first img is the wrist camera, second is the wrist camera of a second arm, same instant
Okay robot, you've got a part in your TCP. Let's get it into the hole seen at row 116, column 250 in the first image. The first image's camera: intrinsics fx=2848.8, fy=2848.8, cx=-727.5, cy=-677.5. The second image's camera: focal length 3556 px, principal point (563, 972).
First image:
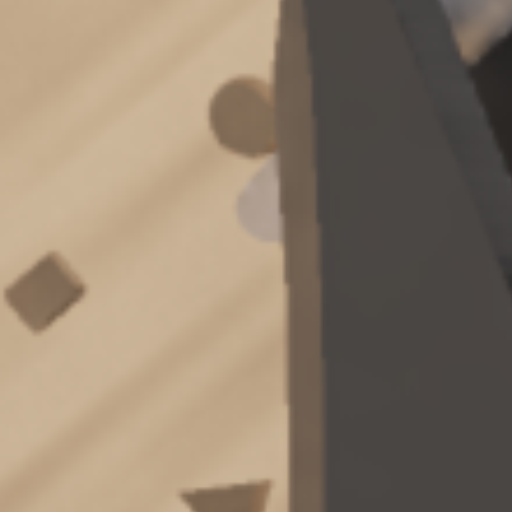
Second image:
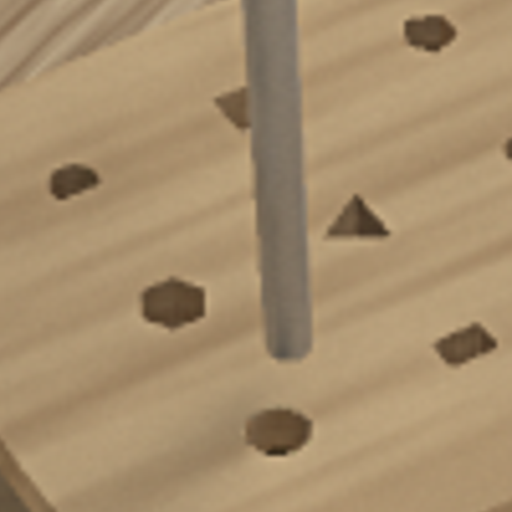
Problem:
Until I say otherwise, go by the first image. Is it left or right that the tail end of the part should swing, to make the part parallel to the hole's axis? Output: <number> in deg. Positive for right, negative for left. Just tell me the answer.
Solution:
1.2
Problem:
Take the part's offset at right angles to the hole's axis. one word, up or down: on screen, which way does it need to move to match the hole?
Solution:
up
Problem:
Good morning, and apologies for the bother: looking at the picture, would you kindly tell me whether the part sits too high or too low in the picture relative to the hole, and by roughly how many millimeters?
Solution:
Too low, by 6.2 mm
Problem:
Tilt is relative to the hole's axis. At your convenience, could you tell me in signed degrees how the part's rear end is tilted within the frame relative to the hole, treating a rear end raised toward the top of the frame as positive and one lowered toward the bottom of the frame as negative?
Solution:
+7.6°
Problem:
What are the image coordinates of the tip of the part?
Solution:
(267, 211)
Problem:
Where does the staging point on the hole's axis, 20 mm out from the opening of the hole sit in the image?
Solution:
(316, 95)
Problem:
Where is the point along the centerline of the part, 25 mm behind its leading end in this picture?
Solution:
(339, 137)
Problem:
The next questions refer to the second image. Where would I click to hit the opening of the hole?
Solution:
(278, 430)
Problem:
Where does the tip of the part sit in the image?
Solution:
(289, 344)
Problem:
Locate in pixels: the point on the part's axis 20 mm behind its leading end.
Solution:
(280, 186)
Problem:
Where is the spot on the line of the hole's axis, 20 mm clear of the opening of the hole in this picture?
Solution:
(267, 252)
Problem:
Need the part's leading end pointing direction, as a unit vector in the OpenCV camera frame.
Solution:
[-0.03, 0.45, 0.89]
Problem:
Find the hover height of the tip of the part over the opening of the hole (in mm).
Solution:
3.7
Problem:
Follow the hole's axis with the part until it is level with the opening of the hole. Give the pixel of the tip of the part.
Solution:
(291, 376)
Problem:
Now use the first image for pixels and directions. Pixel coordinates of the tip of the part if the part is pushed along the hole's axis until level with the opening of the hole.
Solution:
(255, 213)
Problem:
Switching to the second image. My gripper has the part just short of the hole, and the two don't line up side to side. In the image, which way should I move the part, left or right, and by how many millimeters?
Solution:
Left, 1.3 mm
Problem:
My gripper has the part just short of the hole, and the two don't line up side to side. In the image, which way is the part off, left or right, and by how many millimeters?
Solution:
Right, 1.3 mm
